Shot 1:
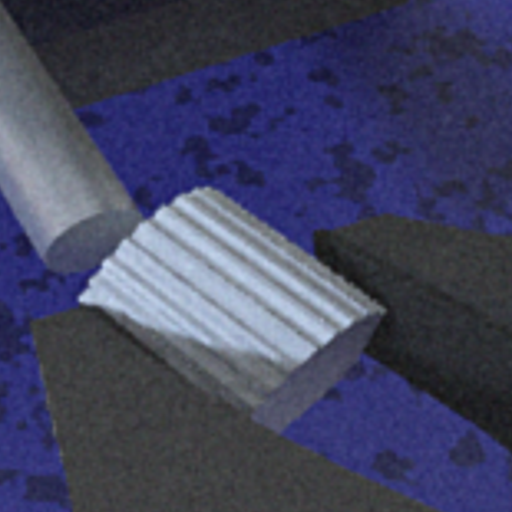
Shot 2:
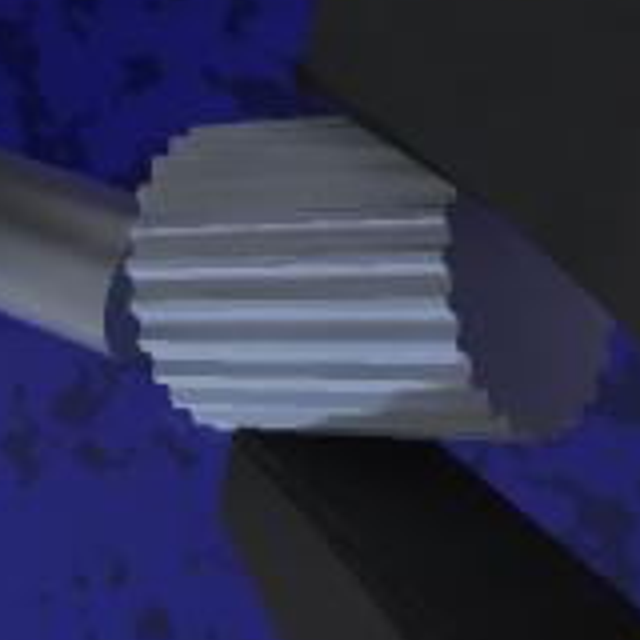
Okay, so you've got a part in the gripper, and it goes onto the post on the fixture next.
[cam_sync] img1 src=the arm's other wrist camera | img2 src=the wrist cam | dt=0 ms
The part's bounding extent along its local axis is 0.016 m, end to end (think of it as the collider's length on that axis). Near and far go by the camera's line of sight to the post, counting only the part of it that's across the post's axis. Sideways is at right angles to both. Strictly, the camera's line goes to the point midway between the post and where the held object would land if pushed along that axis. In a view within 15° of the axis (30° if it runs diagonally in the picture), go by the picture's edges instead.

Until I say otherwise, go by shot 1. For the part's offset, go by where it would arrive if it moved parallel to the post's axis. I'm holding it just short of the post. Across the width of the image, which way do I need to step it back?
To the left.
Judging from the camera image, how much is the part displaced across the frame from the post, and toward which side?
2.6 mm toward the right
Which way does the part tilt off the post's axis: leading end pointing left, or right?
left
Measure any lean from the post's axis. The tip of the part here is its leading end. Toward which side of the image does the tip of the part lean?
Left
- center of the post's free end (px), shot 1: (94, 241)
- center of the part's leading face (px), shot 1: (145, 261)
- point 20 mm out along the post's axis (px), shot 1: (213, 431)
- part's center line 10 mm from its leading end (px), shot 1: (245, 337)
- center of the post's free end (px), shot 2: (154, 286)
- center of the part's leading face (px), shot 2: (217, 276)
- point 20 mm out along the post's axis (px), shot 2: (531, 427)
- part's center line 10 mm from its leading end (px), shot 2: (409, 273)
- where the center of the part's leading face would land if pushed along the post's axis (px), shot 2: (148, 251)
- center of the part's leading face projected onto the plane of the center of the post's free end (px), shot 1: (122, 226)
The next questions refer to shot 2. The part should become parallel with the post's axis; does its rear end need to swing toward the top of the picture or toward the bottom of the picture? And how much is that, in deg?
20° down
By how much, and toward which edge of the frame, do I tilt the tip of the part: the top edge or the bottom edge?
20° toward the top edge
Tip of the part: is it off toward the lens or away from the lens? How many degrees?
Away from the lens, 7°
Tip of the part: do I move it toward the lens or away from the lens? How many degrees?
Toward the lens, 7°
